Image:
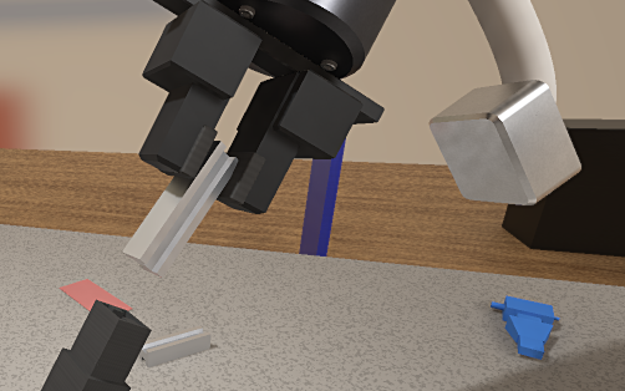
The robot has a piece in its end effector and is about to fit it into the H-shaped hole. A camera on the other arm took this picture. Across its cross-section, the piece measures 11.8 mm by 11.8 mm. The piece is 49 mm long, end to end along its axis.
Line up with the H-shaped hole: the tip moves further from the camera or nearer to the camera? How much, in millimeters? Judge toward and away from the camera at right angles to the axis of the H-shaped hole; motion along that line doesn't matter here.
Unclear from this view: probably between 5 mm nearer and 5 mm further. A closer look or another angle would help.
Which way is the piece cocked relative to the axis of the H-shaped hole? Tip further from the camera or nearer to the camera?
nearer
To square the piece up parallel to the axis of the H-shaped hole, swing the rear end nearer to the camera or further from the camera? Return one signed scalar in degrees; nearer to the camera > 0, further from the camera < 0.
12
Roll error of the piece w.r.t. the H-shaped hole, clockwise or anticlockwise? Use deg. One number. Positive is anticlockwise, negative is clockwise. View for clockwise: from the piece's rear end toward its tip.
-8
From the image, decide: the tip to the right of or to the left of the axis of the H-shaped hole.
left
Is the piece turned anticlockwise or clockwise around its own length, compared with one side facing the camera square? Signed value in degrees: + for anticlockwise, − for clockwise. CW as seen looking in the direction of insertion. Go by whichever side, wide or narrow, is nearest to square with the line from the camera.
34
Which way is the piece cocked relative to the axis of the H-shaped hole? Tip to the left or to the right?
left
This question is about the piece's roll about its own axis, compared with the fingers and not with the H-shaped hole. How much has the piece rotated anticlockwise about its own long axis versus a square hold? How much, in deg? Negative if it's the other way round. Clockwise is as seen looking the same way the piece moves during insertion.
13
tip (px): (142, 264)
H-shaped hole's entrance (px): (123, 314)
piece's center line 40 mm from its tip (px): (205, 172)
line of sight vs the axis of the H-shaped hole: 79 degrees
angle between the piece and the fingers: 14 degrees
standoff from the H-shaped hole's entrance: 18 mm
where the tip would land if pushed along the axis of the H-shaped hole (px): (118, 311)
